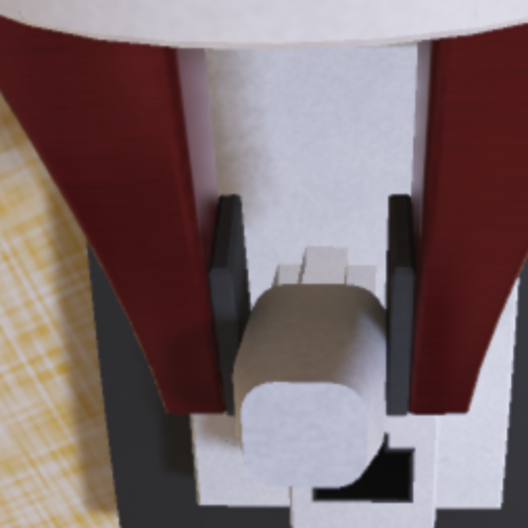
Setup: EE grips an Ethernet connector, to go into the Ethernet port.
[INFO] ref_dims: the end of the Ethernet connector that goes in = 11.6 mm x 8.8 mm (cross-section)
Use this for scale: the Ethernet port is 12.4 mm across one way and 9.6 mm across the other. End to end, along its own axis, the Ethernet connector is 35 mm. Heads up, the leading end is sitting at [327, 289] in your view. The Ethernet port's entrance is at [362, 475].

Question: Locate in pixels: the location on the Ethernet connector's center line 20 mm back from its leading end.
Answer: [316, 362]
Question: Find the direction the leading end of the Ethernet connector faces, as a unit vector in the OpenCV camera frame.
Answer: [0.04, -0.44, 0.90]
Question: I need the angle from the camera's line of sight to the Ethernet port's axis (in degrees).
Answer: 32
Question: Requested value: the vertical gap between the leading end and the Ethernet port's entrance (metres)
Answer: 0.0012
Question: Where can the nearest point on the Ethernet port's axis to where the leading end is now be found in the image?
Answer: [362, 480]
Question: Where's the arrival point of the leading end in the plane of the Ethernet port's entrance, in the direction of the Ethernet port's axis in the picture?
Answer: [327, 286]
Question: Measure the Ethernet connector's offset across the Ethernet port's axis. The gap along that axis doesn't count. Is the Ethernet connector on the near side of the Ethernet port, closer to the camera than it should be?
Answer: Yes
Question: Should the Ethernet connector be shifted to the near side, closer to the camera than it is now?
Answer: No
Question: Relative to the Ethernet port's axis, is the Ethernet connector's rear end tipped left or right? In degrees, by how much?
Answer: 1° left
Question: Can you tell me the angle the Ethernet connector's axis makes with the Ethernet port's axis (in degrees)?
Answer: 1
